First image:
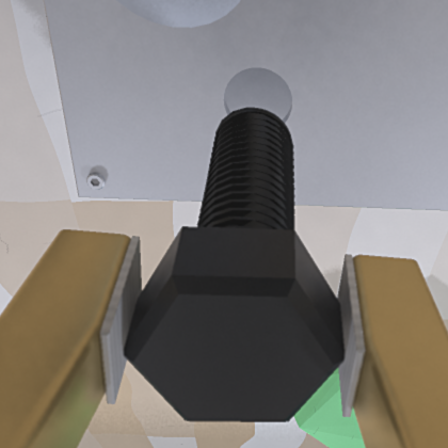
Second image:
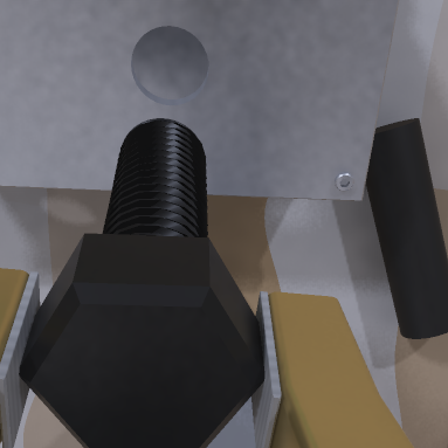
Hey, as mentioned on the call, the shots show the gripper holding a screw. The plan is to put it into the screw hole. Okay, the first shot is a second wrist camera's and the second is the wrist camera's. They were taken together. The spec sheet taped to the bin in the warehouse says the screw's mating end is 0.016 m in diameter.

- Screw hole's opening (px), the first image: [258, 101]
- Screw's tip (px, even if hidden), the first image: [254, 143]
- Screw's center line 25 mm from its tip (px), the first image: [248, 207]
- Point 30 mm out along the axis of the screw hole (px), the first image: [253, 156]
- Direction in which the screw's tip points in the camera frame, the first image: [-0.05, -0.63, 0.78]
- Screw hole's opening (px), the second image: [170, 67]
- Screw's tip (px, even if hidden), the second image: [162, 158]
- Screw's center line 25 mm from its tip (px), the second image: [157, 223]
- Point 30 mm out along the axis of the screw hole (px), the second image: [165, 118]
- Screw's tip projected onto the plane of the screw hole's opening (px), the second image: [168, 92]
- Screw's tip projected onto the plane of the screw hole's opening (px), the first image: [259, 80]
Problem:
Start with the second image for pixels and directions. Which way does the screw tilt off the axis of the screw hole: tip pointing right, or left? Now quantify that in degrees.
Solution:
0°
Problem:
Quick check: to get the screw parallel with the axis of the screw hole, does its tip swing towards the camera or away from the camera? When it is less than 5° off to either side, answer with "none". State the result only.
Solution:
none
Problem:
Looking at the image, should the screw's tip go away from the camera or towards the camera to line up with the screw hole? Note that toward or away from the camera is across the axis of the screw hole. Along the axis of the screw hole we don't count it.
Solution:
Towards
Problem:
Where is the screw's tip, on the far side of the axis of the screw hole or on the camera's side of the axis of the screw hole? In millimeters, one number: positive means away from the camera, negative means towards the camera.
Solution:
5.4
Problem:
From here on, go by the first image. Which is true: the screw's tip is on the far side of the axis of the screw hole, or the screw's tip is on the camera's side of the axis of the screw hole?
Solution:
Camera's side
